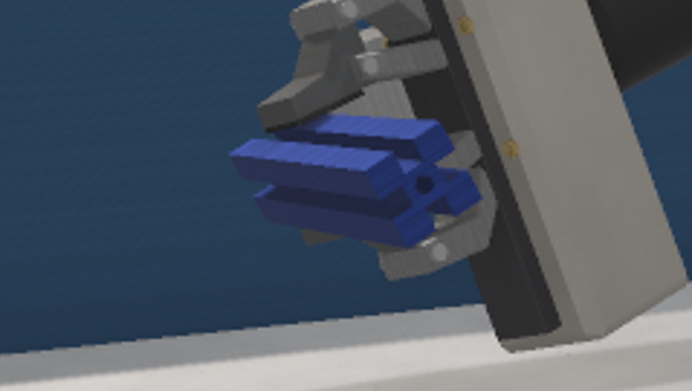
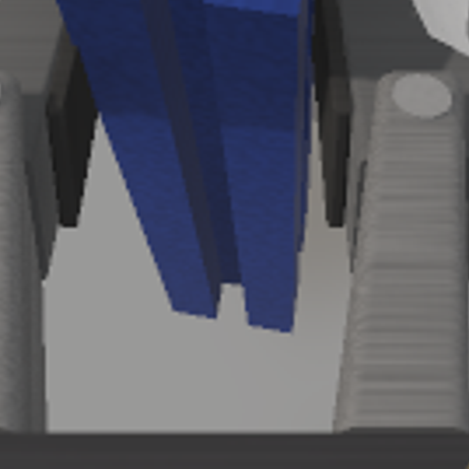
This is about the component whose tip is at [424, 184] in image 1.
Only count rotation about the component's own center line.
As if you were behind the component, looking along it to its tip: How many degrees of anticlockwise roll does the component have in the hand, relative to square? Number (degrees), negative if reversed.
-10

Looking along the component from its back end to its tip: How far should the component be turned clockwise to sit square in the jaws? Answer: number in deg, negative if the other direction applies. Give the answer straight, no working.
-10

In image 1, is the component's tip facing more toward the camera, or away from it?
toward

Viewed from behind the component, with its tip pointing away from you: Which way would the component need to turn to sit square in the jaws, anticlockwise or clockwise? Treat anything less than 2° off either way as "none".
anticlockwise

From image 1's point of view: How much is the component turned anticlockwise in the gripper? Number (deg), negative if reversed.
+10
